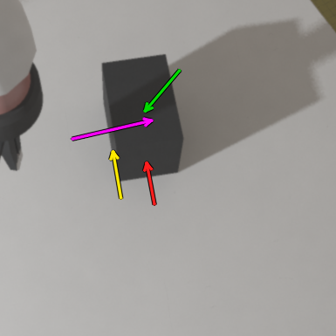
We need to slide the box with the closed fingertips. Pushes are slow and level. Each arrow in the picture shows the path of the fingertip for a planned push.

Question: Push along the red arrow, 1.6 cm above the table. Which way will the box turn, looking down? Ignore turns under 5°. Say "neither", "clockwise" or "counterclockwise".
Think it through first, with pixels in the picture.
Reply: The push goes from [154, 204] to [146, 163].
In the picture, it goes mostly up.
The center of mass is at [140, 119]. Projected to the push's height, it's at [140, 131].
The push's line passes through the center of mass.
Pushing up, through the center of mass, slides it with almost no turn.
Answer: neither
